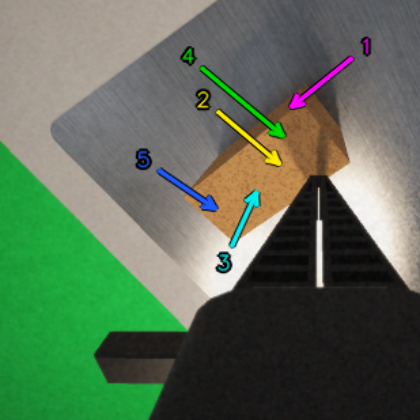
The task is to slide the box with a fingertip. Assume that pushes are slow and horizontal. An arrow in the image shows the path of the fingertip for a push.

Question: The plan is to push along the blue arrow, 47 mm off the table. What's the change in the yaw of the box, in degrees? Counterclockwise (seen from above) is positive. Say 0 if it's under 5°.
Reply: 21

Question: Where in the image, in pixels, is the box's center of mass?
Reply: (272, 158)

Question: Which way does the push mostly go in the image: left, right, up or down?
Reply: right

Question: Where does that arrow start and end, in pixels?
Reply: From (159, 171) to (214, 208)
